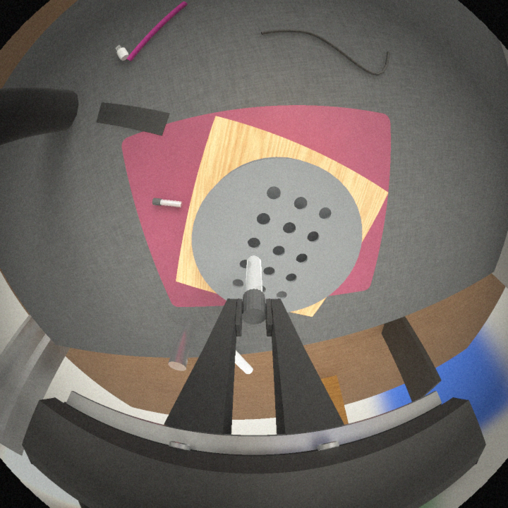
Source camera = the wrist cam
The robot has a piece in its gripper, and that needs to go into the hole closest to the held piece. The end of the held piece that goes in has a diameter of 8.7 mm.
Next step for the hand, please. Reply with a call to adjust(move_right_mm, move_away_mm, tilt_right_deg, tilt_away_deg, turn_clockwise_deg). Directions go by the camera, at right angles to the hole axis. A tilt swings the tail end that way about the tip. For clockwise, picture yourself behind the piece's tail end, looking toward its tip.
adjust(-0.1, 0.1, 0, 0, 0)

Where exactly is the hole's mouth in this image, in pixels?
(253, 243)

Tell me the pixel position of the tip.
(253, 261)

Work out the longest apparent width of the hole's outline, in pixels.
13

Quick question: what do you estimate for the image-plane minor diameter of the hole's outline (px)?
11

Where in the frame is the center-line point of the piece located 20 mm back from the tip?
(253, 280)

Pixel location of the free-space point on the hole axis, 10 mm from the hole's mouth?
(253, 250)

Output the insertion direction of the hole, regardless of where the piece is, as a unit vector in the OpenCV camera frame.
[0.00, -0.50, 0.87]

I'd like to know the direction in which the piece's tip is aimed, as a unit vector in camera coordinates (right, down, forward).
[0.00, -0.50, 0.87]

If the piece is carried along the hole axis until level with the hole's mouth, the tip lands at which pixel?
(253, 243)

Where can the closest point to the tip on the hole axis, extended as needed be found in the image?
(253, 261)

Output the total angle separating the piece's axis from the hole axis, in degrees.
0
